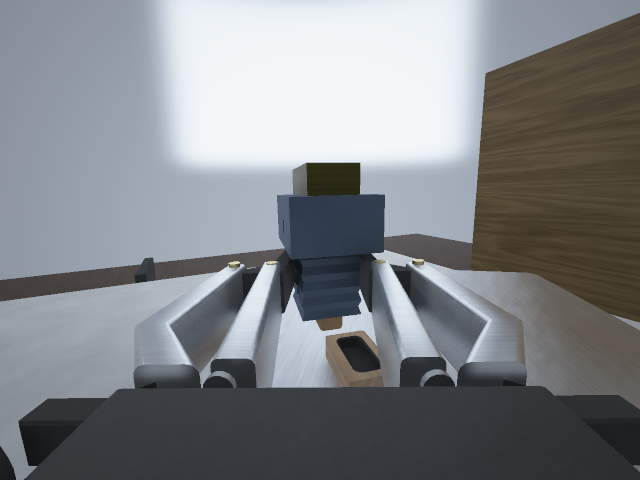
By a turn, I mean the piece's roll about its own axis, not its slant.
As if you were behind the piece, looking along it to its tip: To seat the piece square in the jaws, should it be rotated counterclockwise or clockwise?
Clockwise
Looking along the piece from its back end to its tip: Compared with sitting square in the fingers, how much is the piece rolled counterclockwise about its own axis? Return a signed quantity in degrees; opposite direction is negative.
14
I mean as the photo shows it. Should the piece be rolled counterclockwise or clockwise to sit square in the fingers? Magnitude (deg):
Clockwise, 14°
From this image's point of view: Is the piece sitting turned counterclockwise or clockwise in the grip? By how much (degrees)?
Counterclockwise, 14°
